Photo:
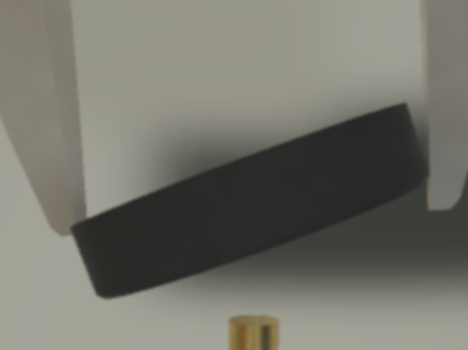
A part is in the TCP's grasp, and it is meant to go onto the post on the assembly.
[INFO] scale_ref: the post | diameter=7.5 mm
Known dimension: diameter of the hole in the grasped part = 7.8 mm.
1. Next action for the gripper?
Swing the part's rear end 20.3° right and 3.9° towards the camera, pivoting on its leading end. Shift the part 1.0 mm left and 5.4 mm towards the camera. Then push it straight on.
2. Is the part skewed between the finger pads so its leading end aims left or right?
Right
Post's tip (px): (253, 320)
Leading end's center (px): (261, 239)
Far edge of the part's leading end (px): (263, 229)
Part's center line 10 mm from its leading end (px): (238, 175)
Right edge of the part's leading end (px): (427, 179)
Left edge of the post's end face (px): (228, 319)
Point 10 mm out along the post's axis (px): (254, 252)
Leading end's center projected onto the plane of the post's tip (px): (260, 312)
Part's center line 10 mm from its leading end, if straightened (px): (262, 171)
